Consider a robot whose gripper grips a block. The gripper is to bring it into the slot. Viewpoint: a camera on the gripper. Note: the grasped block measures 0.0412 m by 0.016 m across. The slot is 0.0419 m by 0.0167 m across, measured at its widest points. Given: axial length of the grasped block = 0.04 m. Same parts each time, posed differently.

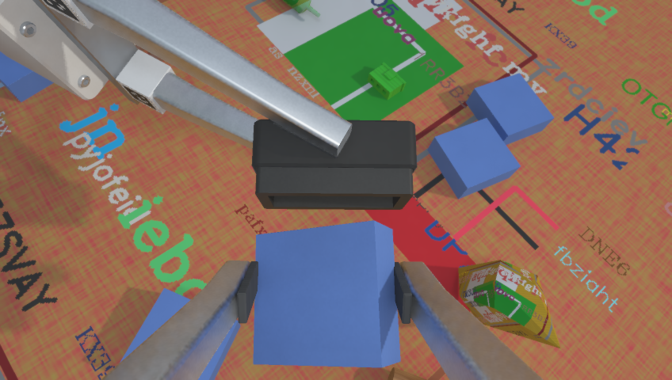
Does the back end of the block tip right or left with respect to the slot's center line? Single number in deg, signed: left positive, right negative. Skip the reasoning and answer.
-2
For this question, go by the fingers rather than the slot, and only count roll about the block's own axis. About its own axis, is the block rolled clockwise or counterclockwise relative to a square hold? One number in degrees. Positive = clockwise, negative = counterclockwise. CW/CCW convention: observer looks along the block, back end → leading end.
-27
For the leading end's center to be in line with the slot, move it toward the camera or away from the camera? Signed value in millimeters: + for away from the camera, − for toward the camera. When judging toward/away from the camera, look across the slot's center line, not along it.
2
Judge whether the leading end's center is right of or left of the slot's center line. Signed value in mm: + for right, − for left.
-3

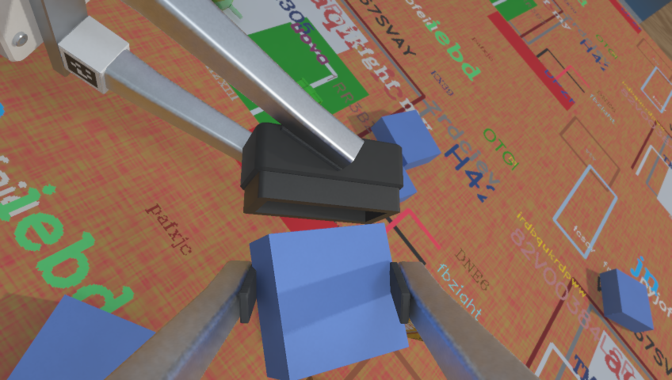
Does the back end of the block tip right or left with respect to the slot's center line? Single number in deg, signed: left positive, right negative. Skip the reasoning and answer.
-10
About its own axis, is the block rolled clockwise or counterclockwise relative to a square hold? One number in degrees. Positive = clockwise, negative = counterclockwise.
29
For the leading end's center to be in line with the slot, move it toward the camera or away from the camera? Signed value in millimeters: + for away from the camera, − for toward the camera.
7
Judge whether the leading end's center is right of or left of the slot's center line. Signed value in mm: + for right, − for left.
-1

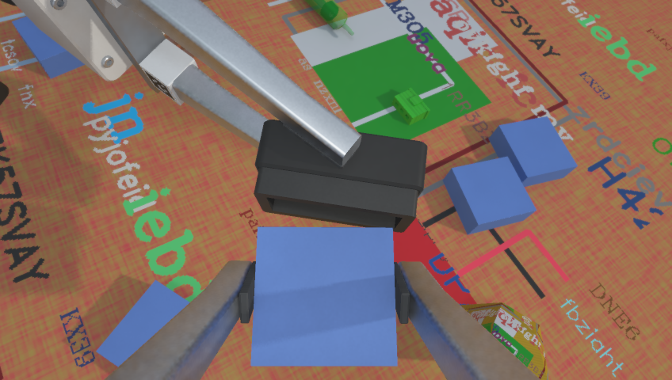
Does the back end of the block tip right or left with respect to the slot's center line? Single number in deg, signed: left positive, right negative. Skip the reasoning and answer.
-8
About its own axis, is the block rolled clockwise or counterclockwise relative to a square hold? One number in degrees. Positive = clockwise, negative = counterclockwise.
0
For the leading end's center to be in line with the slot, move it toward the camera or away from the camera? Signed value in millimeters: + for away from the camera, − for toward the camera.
-2
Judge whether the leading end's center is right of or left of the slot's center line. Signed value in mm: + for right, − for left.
-2

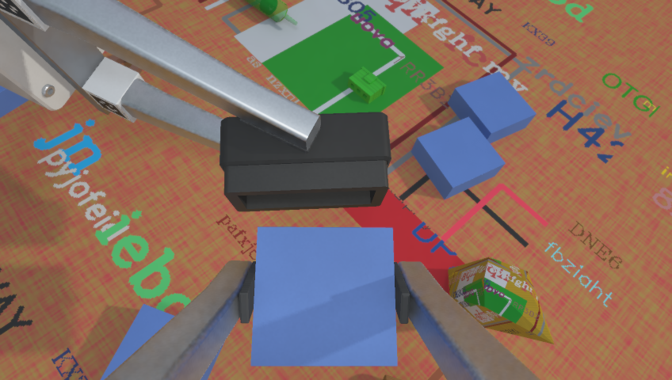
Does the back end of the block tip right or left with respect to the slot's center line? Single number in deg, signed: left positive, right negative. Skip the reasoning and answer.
3
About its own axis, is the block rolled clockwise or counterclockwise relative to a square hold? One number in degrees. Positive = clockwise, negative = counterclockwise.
0
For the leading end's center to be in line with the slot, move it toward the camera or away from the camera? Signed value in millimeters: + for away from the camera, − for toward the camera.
-4
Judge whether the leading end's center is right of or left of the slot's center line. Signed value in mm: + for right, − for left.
5

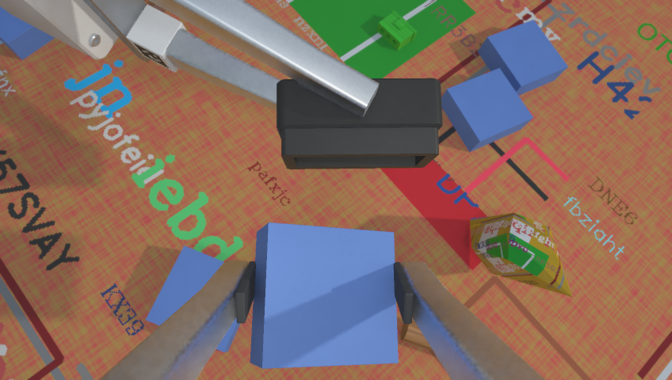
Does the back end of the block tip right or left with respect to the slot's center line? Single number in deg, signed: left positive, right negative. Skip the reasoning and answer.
1
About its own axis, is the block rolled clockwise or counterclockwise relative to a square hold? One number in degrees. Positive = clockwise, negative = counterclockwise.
21
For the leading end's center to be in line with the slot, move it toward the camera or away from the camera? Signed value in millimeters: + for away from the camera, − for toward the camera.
2
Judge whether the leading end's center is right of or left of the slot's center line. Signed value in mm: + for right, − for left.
-11

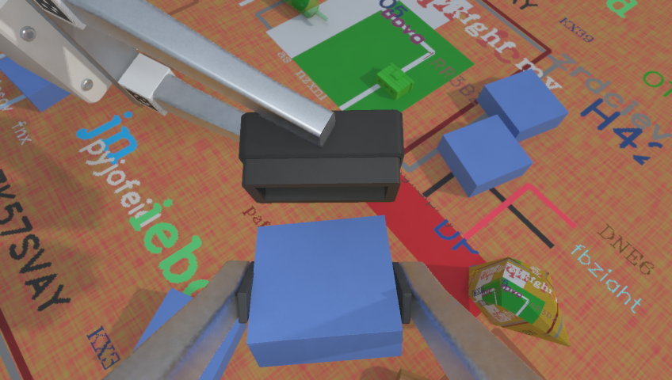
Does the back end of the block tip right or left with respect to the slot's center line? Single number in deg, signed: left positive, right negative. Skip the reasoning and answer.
-2
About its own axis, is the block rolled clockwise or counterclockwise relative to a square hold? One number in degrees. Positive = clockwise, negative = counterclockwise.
-6
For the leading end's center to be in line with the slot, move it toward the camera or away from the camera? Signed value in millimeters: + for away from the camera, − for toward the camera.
-6
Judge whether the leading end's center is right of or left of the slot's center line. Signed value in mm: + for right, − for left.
0
